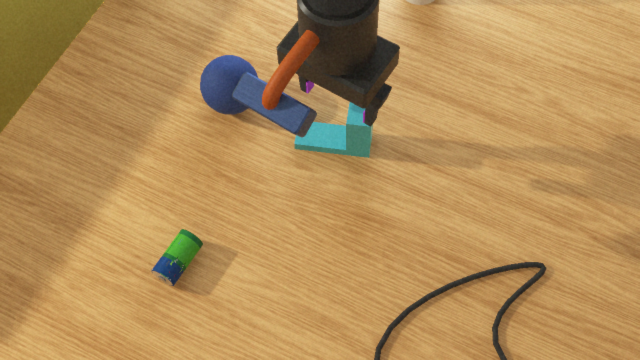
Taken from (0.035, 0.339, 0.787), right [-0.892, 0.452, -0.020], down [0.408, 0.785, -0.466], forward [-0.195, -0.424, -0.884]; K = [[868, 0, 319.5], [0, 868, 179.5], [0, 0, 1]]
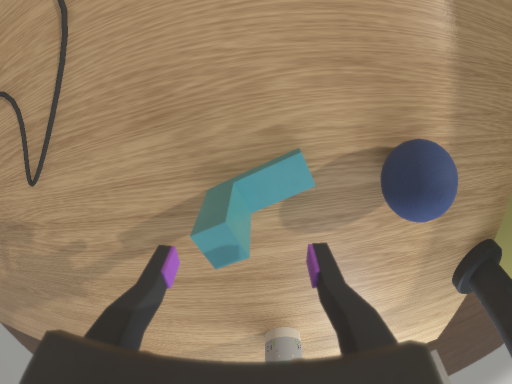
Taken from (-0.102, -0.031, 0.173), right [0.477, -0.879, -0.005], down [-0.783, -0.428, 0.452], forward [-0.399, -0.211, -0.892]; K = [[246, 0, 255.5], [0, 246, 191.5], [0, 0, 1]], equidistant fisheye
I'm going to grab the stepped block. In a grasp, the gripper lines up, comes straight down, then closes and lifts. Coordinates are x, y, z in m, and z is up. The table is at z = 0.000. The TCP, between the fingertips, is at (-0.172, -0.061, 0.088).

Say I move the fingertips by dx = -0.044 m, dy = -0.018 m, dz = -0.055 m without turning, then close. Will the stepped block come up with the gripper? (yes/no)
no

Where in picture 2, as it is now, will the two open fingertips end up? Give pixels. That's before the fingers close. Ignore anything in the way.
(201, 254) and (281, 253)
